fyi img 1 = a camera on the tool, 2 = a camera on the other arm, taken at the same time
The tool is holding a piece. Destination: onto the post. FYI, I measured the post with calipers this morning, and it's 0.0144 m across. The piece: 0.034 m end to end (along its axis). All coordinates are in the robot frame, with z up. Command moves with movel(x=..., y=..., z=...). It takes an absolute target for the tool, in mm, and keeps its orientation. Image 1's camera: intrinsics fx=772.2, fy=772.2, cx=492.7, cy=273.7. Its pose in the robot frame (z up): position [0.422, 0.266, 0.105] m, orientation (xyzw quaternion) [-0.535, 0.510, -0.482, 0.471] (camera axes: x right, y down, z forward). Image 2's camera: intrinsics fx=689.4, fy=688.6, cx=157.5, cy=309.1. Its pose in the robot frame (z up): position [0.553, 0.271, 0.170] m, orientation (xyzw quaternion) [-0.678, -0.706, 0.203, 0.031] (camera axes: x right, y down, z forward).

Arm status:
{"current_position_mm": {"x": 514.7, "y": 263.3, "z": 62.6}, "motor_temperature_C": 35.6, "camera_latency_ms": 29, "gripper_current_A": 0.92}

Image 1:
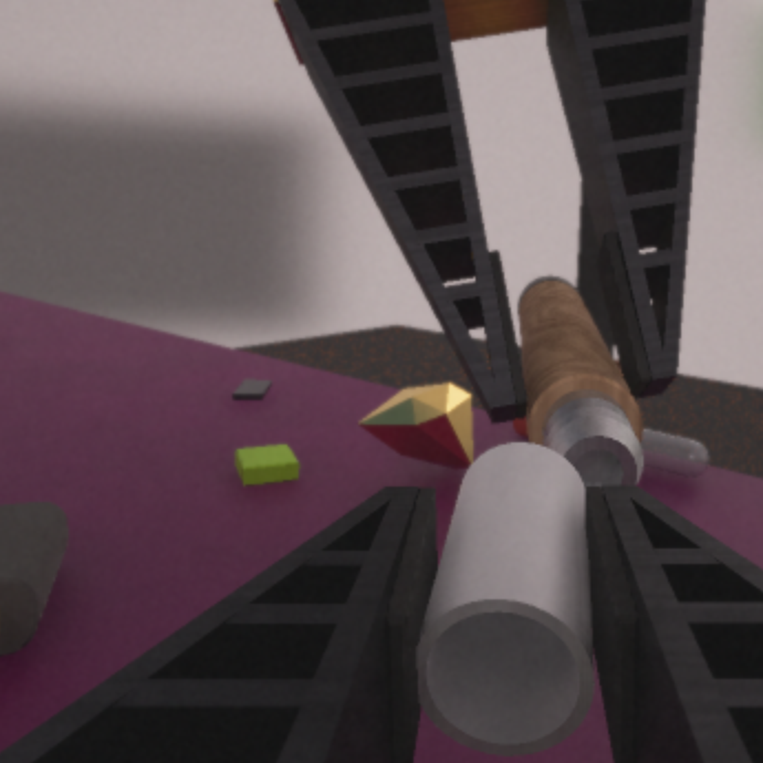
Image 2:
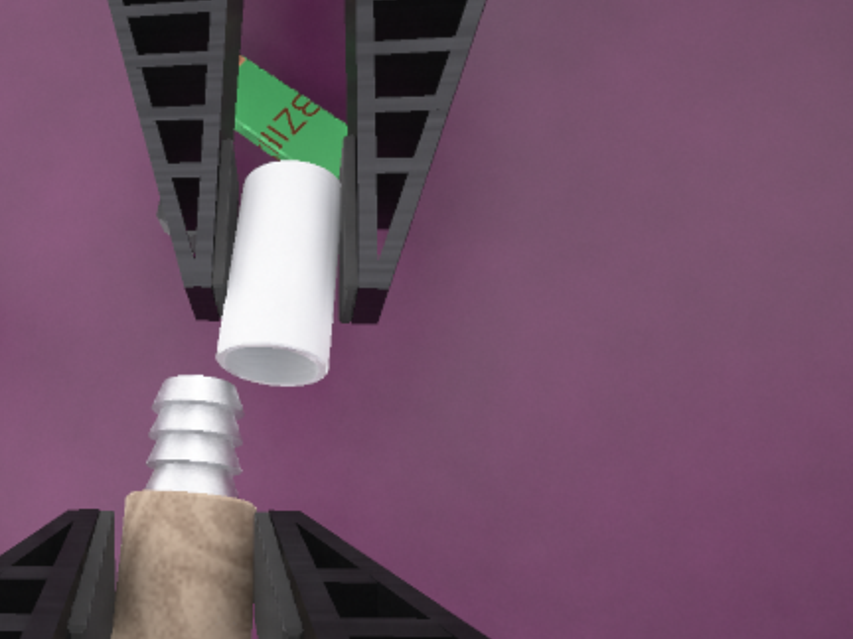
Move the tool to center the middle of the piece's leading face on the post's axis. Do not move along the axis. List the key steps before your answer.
Now at {"x": 514.7, "y": 263.3, "z": 62.6}
Move by {"x": -0.1, "y": -10.7, "z": 2.5}
x: 514.7 - 0.1 = 514.6
y: 263.3 - 10.7 = 252.6
z: 62.6 + 2.5 = 65.1
So: movel(x=514.6, y=252.6, z=65.1)
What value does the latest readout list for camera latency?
29 ms
